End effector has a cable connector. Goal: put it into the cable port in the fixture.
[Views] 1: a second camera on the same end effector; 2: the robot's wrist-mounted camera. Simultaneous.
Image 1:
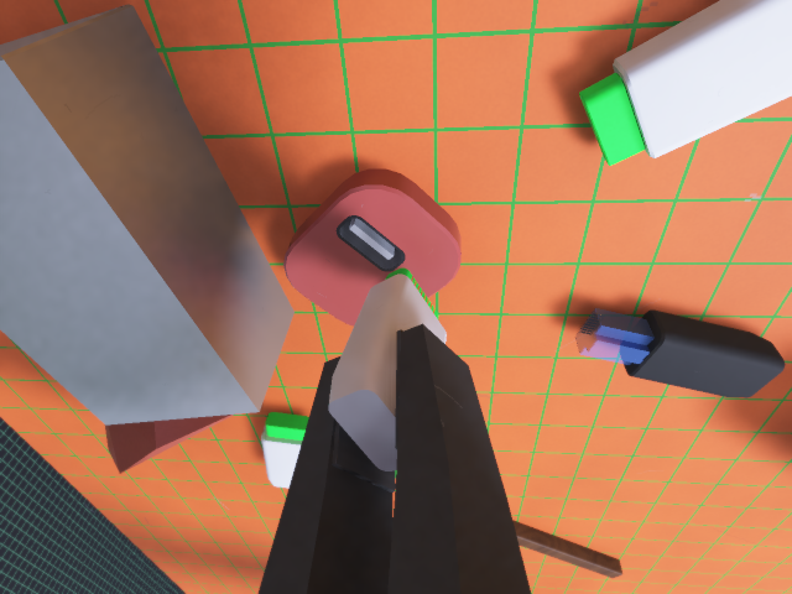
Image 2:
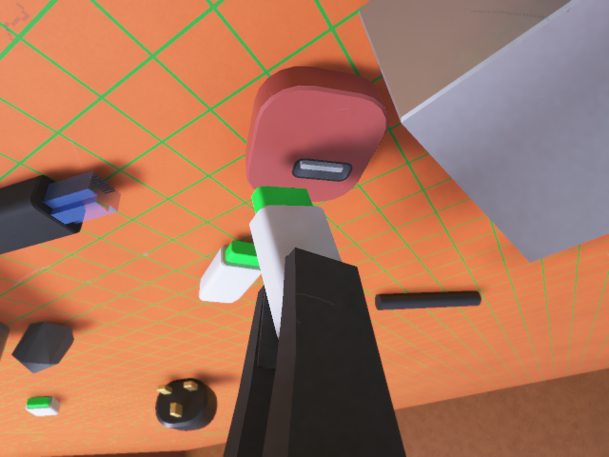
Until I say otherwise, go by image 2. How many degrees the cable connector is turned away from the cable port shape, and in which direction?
12° clockwise
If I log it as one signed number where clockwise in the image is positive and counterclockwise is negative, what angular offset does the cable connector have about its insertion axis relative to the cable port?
12°
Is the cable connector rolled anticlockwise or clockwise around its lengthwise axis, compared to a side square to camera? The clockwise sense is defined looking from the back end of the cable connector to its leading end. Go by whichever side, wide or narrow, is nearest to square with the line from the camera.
clockwise
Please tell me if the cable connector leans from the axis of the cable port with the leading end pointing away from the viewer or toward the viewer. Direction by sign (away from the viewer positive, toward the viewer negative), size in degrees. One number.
-8
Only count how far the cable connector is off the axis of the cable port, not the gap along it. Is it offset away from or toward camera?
Toward
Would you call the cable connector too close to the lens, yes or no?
Yes
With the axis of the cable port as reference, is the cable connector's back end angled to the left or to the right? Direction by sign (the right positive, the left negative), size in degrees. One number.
9
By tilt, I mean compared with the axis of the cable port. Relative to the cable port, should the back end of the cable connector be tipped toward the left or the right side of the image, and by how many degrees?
Toward the left side, 9 degrees
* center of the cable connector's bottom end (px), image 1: [412, 297]
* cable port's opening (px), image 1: [371, 244]
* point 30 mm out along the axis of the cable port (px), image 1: [352, 337]
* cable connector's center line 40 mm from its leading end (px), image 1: [379, 422]
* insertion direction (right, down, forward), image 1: [0.08, -0.66, 0.74]
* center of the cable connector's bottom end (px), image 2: [279, 193]
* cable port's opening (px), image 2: [322, 170]
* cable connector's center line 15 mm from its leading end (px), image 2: [294, 242]
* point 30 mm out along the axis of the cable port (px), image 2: [340, 261]
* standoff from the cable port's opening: 8.7 mm
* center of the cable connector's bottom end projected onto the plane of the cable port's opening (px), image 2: [277, 169]
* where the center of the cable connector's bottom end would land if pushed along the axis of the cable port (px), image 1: [414, 273]
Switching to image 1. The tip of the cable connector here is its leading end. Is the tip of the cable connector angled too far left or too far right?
Too far right
